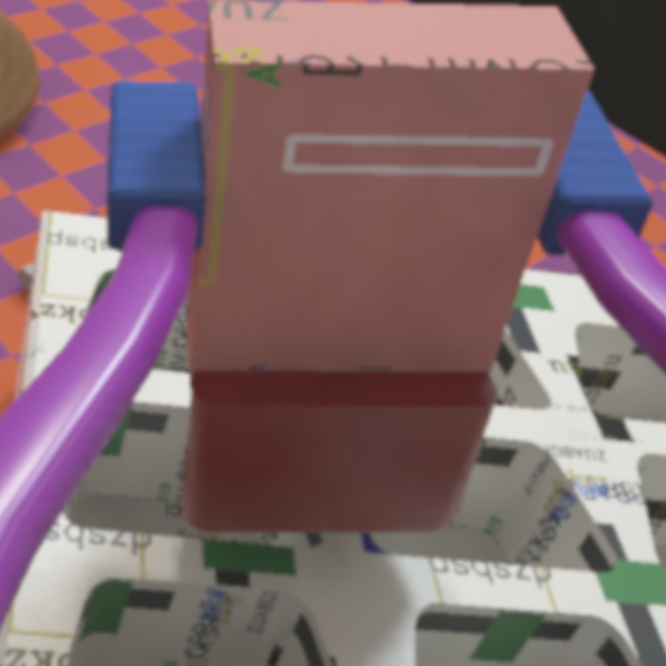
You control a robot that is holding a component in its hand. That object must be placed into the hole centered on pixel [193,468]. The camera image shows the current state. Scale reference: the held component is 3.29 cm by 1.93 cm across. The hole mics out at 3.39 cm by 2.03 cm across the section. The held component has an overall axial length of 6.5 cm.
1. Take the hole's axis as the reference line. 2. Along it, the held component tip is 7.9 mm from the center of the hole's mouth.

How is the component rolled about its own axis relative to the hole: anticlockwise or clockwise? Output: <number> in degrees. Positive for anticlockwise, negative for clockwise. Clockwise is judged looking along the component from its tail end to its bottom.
0
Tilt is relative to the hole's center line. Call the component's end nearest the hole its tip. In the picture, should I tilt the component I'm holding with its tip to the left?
Yes
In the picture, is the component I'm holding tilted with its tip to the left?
No
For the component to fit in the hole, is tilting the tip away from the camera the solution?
No
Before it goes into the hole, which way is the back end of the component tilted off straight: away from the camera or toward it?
The back end is tilted 5° toward the camera.
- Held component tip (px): (308, 465)
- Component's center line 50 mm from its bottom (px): (369, 161)
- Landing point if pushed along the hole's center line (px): (293, 503)
